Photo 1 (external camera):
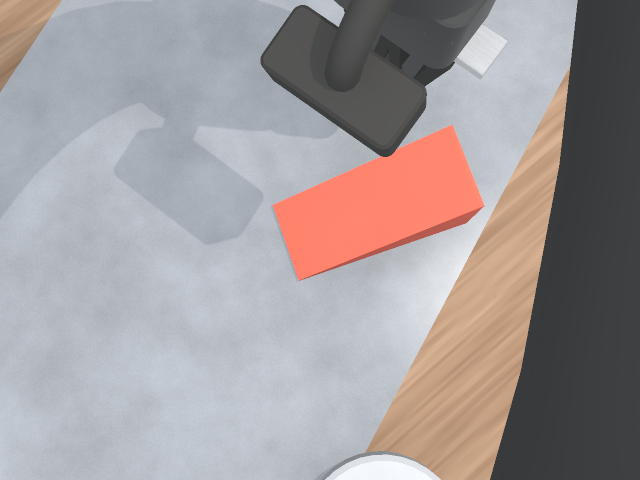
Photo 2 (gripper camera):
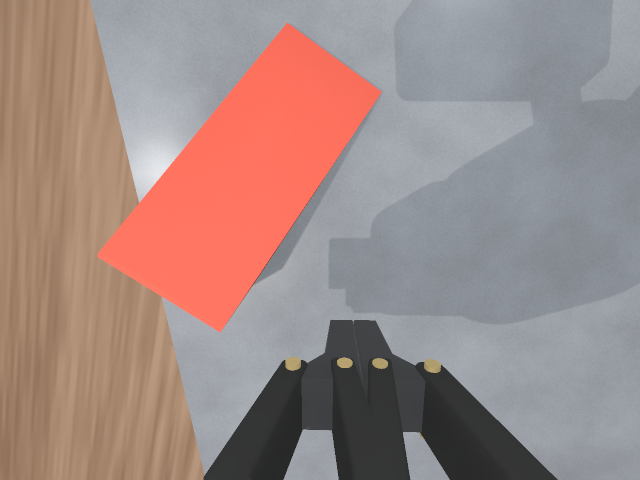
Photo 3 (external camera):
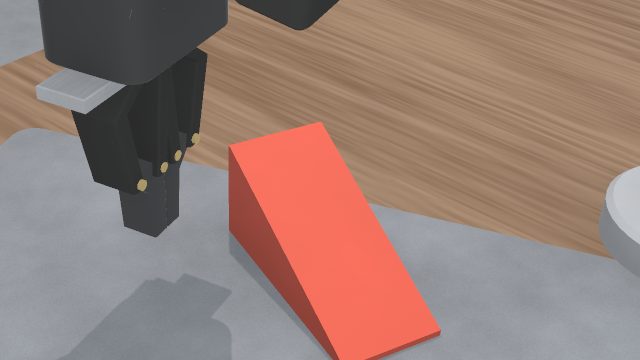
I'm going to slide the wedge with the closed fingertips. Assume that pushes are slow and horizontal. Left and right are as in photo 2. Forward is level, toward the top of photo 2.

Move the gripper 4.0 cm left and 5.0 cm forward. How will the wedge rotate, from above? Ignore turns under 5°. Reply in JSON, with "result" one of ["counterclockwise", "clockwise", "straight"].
{"result": "straight"}
